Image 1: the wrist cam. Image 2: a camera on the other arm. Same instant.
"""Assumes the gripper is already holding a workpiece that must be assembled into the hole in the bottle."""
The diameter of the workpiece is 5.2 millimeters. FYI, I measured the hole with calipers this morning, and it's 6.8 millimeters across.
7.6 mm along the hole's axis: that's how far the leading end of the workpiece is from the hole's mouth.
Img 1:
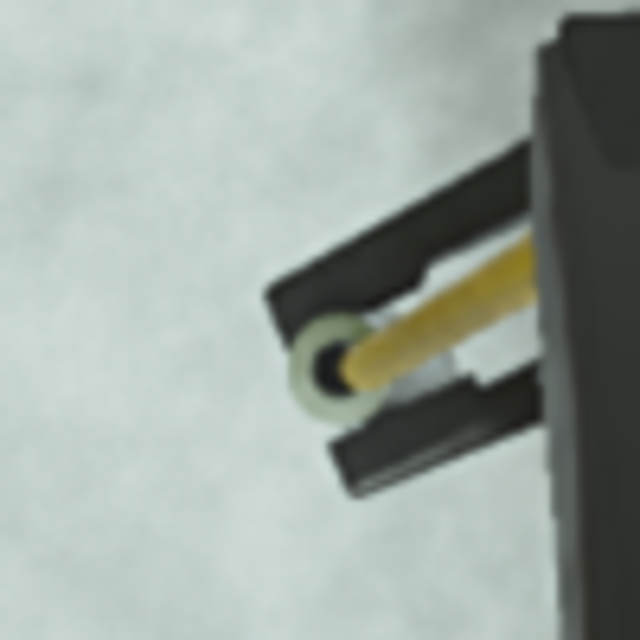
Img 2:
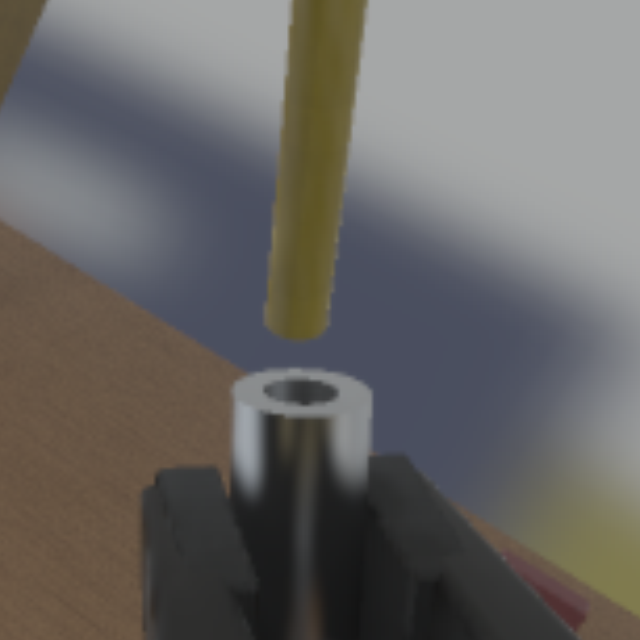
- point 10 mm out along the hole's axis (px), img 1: [329, 368]
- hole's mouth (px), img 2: [301, 391]
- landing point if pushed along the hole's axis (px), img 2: [293, 405]
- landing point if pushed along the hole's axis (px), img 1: [371, 369]
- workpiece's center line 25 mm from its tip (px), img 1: [423, 333]
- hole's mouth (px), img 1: [339, 369]
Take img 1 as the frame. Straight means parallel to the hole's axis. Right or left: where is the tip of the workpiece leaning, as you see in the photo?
left
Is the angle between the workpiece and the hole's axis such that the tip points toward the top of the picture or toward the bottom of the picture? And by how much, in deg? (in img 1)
6.8° down
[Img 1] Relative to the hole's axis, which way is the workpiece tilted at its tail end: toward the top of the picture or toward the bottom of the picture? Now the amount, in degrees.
6.8° up
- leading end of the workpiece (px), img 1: [365, 367]
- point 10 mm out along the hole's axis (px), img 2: [305, 283]
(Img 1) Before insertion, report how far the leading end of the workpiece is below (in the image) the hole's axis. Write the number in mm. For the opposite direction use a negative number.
-0.1
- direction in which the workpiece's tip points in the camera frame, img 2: [0.04, 0.78, 0.62]
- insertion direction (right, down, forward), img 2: [0.03, 0.95, 0.32]
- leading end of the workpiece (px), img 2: [296, 321]
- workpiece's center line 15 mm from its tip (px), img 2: [312, 165]
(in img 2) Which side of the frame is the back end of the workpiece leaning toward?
Right
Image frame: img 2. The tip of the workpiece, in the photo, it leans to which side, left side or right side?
left
